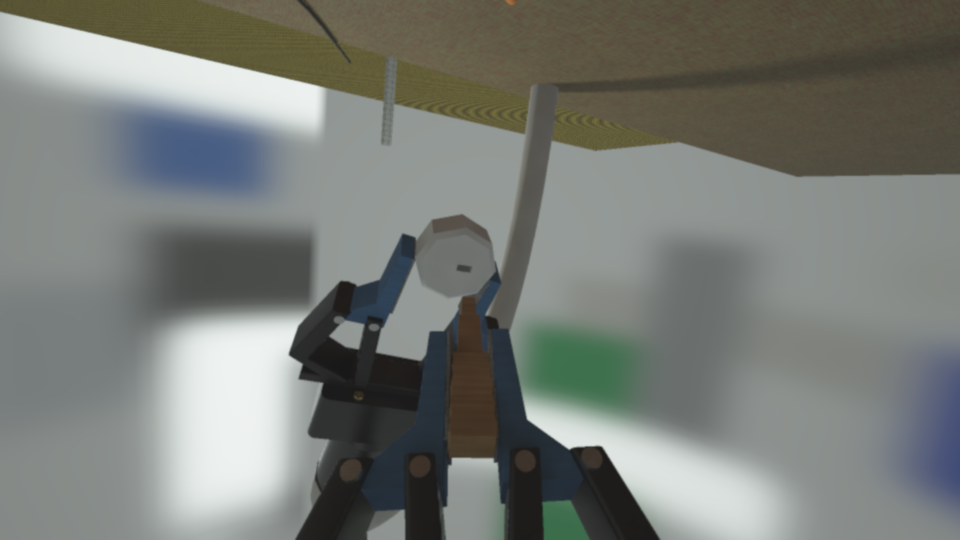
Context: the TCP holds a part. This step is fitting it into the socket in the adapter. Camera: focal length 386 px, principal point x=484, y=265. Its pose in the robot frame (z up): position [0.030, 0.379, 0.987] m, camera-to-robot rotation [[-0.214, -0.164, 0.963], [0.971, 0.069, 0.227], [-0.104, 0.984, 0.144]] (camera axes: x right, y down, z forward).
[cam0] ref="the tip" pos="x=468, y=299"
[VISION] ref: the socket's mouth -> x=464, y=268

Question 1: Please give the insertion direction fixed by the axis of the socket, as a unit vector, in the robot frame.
[0.94, 0.00, -0.35]

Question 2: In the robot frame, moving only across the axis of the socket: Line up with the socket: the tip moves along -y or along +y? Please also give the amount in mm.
0.7 mm -y

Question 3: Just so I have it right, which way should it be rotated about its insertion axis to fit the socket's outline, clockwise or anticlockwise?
Clockwise

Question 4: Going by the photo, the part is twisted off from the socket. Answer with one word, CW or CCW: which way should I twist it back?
CW

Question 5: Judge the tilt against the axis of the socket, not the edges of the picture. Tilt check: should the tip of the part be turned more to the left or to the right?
left

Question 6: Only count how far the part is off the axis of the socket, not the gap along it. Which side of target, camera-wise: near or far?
Far.

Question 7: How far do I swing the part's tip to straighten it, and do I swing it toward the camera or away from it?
7.9°, toward the camera

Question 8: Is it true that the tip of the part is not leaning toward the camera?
Yes

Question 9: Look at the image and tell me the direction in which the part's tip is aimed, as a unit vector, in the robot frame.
[0.96, 0.13, -0.25]

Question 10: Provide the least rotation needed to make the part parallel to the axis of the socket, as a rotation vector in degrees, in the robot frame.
[-3, 6, -7]
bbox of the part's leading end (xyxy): [461, 296, 474, 301]
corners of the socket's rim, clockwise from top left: x=458, y=264, x=472, y=266, x=470, y=272, x=456, y=270
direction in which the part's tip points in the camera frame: [-0.05, -0.40, 0.92]
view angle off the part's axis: 28.4 degrees
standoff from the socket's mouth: 14.1 mm
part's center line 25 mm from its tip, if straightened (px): x=477, y=341
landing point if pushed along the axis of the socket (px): x=464, y=279
